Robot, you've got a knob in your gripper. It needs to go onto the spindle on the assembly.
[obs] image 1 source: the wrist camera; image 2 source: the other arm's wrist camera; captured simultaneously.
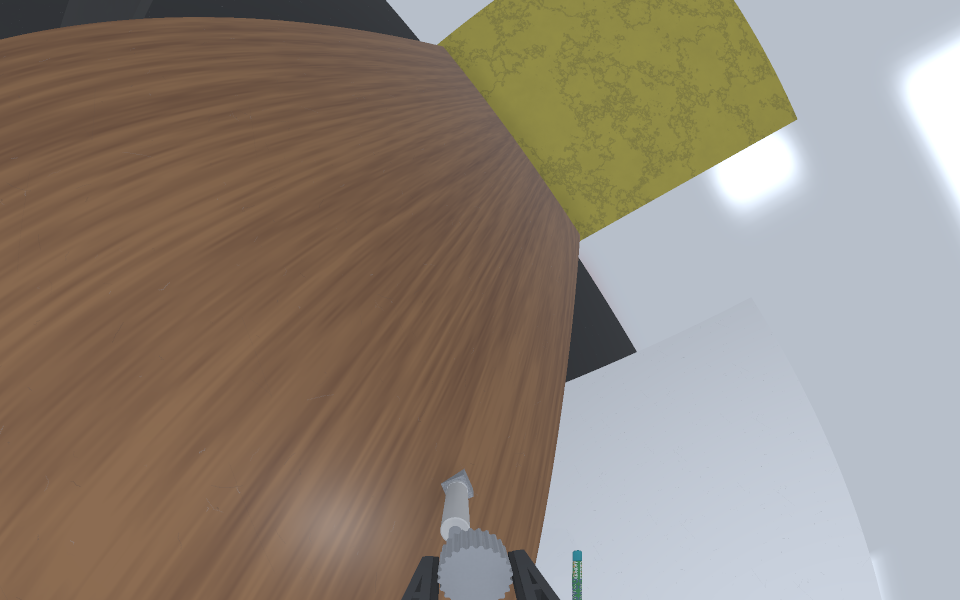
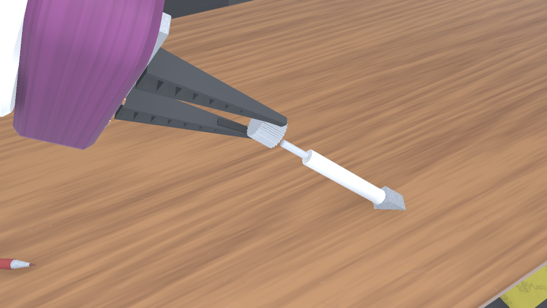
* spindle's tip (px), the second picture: (281, 142)
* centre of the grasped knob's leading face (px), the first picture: (473, 557)
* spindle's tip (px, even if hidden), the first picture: (454, 551)
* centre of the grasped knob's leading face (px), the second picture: (277, 133)
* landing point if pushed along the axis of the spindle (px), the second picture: (287, 139)
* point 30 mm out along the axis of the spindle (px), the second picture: (249, 124)
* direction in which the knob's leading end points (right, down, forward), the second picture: [0.80, 0.43, 0.42]
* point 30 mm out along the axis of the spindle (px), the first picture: (453, 583)
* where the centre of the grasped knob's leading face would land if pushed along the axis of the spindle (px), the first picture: (472, 548)
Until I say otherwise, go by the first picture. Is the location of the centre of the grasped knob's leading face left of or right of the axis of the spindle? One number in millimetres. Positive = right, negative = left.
7.1
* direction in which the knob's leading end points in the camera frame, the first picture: [-0.04, 0.23, 0.97]
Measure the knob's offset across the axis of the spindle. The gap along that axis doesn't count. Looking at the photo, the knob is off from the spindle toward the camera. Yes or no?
Yes
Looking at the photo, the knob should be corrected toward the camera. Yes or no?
No
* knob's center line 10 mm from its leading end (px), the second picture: (266, 127)
